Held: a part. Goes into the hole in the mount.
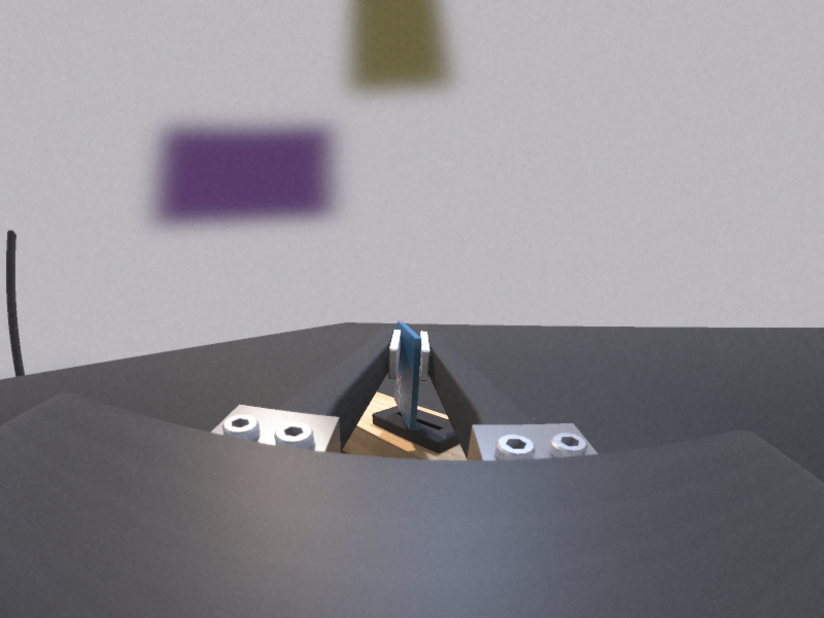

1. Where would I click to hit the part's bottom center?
(403, 413)
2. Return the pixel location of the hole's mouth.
(417, 420)
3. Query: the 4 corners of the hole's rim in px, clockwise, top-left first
(395, 413), (399, 411), (443, 427), (438, 429)
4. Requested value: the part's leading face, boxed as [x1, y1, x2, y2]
[393, 399, 415, 430]
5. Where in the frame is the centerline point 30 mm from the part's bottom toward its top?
(408, 334)
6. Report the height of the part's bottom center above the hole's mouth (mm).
3.4 mm
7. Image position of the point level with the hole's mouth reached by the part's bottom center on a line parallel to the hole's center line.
(404, 422)
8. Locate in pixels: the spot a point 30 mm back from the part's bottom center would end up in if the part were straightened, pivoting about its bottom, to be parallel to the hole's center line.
(398, 332)
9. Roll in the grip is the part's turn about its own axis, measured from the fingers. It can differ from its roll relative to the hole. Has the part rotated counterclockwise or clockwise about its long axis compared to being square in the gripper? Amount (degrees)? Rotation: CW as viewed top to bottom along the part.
Counterclockwise, 16°
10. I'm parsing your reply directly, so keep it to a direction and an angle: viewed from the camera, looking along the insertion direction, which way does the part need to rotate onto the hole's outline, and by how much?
counterclockwise 25°
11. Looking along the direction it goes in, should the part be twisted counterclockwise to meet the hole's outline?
Yes.
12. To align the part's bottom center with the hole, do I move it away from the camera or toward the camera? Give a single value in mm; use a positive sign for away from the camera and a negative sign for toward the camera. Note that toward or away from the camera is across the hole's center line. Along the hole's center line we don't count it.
1.2
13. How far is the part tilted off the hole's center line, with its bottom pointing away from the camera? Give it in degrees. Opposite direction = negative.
7
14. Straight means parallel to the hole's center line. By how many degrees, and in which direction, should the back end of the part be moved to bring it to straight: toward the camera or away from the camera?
7°, away from the camera
